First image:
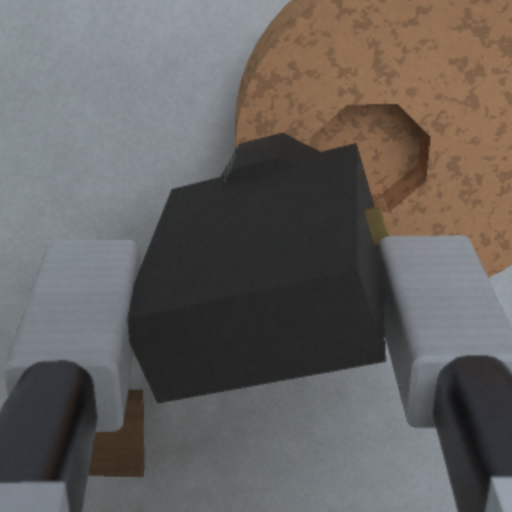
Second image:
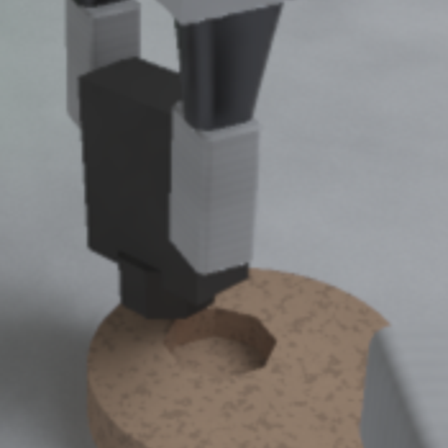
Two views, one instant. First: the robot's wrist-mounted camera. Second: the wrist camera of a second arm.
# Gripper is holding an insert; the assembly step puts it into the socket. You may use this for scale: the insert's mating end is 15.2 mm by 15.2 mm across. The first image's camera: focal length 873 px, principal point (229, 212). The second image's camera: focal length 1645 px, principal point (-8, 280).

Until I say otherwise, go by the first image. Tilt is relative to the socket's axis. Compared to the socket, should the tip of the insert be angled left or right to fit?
Left.
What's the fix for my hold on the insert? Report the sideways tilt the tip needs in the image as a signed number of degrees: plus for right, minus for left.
-7°
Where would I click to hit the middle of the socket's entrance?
(368, 160)
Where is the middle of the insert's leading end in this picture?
(277, 183)
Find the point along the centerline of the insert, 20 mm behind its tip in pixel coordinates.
(265, 258)
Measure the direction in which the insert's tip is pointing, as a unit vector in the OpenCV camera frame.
[0.12, -0.48, 0.87]
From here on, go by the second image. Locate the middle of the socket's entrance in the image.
(219, 342)
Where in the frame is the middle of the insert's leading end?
(168, 295)
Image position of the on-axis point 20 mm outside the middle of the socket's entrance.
(225, 237)
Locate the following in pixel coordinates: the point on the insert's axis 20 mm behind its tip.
(164, 185)
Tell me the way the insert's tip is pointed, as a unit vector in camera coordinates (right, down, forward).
[0.08, 0.86, 0.50]
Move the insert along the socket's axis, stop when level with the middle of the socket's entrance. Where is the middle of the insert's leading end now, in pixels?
(167, 301)
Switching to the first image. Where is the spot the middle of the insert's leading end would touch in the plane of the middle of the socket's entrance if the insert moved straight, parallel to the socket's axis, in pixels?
(277, 180)
